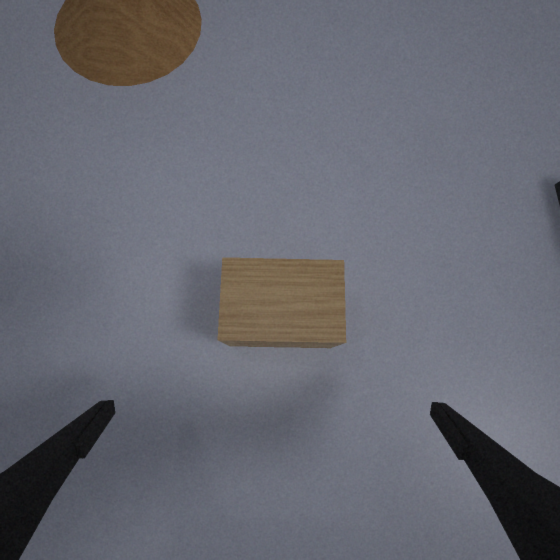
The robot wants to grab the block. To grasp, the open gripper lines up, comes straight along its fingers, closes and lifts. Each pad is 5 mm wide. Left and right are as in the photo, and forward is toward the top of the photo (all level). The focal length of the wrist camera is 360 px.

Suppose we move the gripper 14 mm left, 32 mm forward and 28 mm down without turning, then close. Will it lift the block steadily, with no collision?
Yes

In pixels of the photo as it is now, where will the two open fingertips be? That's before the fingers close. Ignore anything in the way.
(118, 318) and (361, 320)

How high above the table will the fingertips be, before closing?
15 mm
